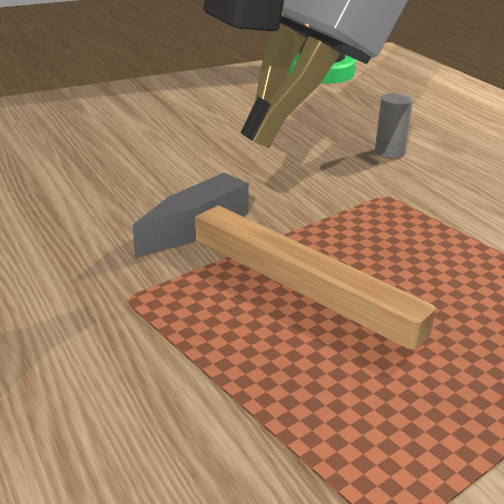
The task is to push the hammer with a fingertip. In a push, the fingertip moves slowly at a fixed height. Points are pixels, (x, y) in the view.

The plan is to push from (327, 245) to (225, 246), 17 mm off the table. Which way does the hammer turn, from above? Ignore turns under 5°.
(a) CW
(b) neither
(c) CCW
a
